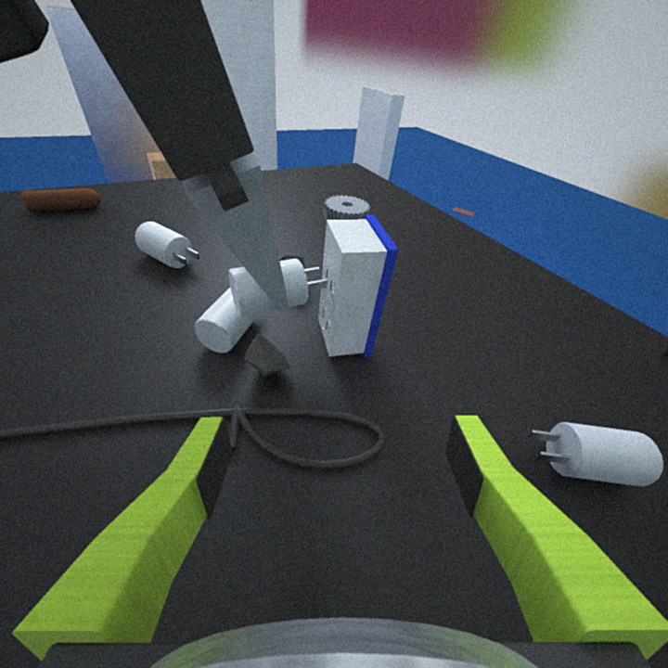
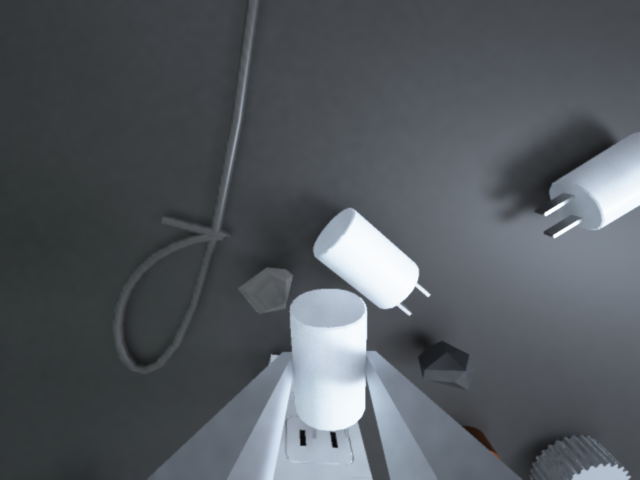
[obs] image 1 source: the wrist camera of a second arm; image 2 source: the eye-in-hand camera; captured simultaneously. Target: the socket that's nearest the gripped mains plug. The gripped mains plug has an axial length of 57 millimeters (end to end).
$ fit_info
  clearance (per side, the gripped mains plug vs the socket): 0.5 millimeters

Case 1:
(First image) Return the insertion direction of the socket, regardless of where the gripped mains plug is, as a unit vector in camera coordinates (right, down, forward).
[0.97, -0.08, 0.23]
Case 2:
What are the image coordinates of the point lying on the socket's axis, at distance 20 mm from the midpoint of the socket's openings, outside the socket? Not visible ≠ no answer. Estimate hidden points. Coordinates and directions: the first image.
(297, 281)
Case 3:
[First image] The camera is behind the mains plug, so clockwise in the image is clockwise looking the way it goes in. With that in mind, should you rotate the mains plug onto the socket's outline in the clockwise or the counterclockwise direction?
Rotate it in the counterclockwise direction.
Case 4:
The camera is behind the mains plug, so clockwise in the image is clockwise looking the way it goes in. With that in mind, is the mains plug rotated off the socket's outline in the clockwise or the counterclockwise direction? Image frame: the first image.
It's rotated off in the clockwise direction.
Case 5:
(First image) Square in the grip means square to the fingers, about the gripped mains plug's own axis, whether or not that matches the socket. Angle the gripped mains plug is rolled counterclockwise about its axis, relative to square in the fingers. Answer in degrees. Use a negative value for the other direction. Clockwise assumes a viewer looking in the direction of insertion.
2
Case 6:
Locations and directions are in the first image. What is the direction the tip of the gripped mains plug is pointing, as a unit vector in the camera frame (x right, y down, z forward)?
[0.90, -0.24, 0.37]
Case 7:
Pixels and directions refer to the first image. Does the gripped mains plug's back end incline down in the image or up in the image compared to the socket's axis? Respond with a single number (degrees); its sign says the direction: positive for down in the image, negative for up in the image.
7
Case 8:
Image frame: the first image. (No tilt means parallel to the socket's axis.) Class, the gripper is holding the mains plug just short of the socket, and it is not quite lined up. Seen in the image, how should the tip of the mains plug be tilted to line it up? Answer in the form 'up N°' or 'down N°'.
down 7°
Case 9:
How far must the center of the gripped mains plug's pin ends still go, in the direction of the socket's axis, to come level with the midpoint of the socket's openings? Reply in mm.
2.7 mm
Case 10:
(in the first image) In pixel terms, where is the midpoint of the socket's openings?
(328, 279)
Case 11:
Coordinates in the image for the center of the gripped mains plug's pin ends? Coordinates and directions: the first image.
(323, 277)
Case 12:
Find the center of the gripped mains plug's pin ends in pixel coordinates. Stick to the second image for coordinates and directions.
(330, 431)
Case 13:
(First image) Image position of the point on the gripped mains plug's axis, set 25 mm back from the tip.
(286, 284)
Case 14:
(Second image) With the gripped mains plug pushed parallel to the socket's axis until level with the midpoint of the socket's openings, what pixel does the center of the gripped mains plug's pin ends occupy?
(329, 437)
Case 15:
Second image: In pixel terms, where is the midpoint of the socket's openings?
(318, 438)
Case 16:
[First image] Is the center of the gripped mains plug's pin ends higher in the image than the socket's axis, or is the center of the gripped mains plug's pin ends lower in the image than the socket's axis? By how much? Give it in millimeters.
higher, 1.7 mm
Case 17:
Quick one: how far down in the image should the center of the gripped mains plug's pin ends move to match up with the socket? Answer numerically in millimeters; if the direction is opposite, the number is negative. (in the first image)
1.7
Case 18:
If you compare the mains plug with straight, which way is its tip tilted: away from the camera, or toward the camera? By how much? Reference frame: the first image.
Away from the camera, 10 degrees
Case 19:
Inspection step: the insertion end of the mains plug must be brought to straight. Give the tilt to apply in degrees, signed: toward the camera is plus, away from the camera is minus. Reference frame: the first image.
10°
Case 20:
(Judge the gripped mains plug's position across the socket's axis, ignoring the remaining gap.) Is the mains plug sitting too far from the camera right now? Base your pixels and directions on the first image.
Yes
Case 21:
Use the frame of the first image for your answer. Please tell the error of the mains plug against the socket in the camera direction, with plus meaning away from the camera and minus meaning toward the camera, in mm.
+4.3 mm
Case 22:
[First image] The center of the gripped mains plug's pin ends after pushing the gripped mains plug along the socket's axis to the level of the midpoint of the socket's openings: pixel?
(327, 277)
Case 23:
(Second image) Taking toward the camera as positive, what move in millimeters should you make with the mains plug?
2.4 mm
